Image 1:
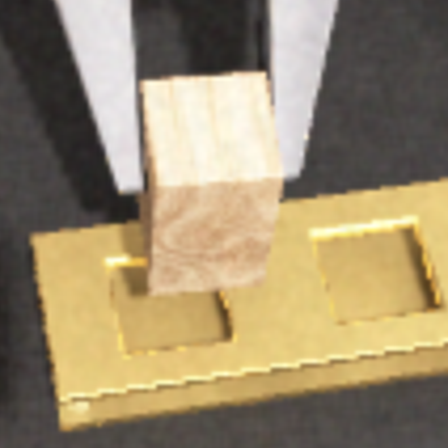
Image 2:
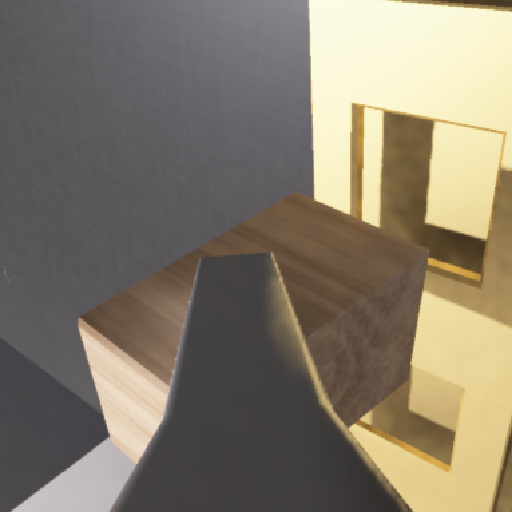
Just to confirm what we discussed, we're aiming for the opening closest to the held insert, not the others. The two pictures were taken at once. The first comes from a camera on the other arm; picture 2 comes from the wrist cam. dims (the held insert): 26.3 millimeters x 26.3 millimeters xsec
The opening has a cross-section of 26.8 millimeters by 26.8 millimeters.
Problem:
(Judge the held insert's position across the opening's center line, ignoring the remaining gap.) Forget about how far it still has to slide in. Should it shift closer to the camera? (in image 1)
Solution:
Yes
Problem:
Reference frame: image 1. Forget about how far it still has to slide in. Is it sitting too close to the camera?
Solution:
No
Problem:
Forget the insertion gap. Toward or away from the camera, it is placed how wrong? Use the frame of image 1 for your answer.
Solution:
Too far away from the camera
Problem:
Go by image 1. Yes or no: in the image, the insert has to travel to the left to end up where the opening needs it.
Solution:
Yes
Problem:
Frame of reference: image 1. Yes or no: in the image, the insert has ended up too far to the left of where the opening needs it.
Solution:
No
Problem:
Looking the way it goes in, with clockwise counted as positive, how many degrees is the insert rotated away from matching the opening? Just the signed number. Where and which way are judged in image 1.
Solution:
+4
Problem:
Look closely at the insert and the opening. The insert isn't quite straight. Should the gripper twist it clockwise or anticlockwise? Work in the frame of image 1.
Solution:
anticlockwise
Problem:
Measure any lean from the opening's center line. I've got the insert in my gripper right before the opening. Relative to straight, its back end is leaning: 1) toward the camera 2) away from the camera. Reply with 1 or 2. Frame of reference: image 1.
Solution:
1
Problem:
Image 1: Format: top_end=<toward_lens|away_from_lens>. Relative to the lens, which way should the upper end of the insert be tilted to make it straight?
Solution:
top_end=away_from_lens
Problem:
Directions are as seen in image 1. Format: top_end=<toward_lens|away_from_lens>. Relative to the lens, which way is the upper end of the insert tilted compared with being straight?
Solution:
top_end=toward_lens
